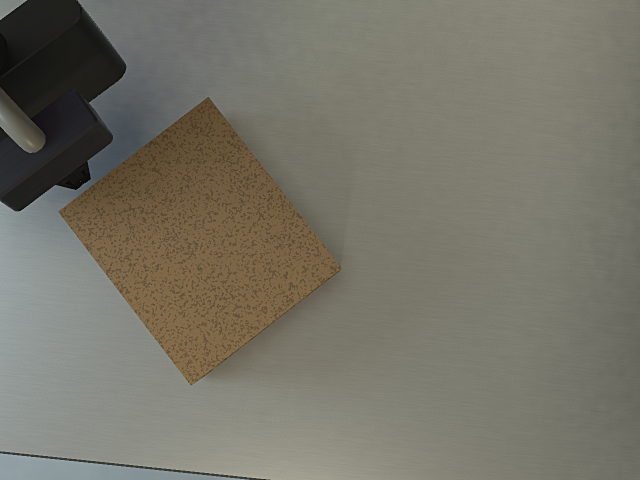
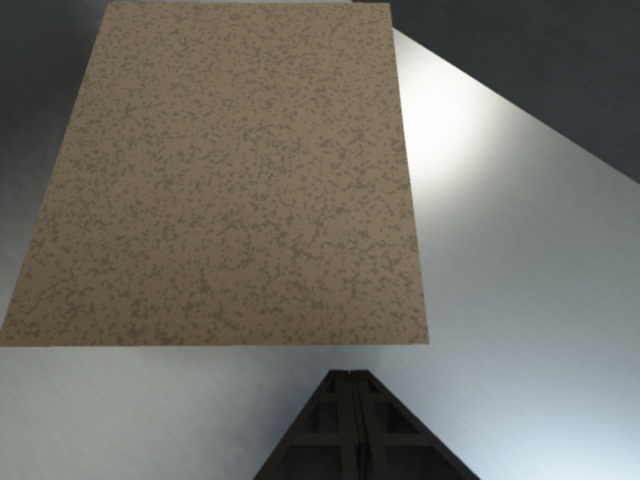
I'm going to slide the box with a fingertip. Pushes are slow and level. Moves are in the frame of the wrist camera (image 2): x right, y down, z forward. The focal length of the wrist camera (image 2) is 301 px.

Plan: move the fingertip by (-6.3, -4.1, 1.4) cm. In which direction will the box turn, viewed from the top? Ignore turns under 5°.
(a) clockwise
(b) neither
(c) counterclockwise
a
